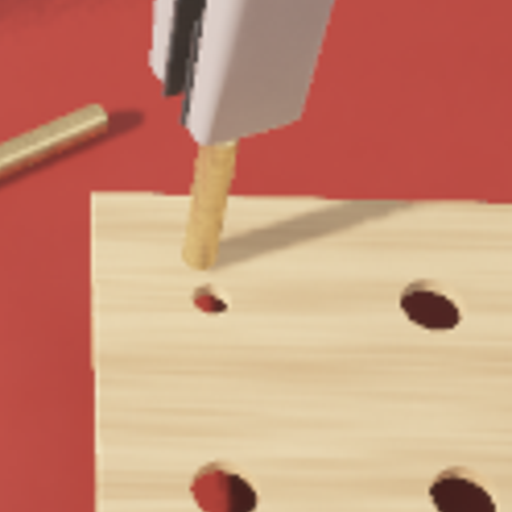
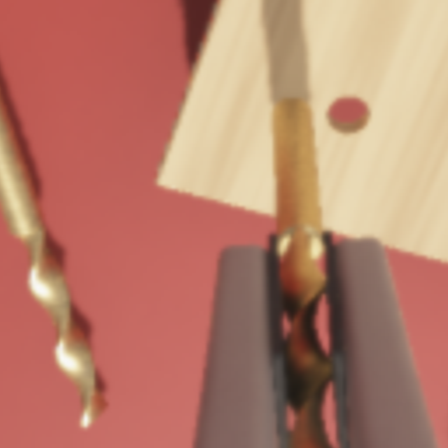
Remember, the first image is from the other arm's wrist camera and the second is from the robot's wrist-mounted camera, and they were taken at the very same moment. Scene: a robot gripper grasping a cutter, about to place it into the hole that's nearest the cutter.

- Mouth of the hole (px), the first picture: (211, 298)
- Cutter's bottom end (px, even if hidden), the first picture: (198, 258)
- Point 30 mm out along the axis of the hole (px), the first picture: (237, 162)
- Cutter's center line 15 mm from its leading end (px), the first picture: (210, 192)
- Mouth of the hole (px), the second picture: (348, 115)
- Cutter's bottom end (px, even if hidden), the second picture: (292, 113)
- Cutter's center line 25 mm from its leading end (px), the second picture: (299, 231)
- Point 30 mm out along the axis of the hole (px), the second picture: (367, 260)
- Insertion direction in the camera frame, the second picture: [-0.02, -0.37, 0.93]
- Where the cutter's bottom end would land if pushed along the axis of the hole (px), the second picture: (291, 110)
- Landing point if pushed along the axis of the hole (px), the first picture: (198, 261)
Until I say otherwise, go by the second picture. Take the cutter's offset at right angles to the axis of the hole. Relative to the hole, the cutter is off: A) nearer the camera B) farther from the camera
A
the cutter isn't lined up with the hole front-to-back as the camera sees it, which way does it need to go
back, away from the camera
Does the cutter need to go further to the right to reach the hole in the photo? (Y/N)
Y
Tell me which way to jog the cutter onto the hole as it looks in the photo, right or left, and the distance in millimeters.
Right, 7 millimeters
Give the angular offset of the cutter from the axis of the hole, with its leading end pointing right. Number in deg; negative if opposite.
0
